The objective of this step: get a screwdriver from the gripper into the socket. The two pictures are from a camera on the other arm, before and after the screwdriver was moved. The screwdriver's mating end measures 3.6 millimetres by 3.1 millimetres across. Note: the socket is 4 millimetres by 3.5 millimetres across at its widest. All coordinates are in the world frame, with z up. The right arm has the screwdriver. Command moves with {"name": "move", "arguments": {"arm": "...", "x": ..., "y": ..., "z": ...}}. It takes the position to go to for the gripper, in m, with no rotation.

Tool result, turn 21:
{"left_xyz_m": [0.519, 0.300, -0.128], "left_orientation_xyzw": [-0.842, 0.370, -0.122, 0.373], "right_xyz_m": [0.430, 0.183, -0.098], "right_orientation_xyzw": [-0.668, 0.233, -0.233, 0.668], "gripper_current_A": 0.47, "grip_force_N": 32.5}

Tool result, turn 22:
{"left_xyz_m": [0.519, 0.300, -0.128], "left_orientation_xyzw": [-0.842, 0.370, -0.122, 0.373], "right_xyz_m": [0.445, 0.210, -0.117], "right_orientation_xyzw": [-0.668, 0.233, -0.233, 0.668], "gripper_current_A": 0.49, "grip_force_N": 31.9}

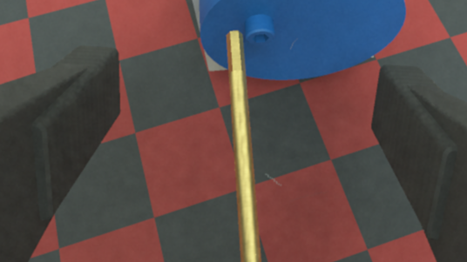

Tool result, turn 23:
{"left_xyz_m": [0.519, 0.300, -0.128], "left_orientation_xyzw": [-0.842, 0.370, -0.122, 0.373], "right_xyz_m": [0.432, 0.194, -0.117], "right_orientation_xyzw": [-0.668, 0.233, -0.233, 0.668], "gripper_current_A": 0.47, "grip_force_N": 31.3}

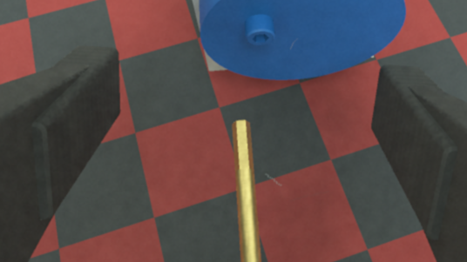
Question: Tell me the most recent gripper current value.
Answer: 0.47 A
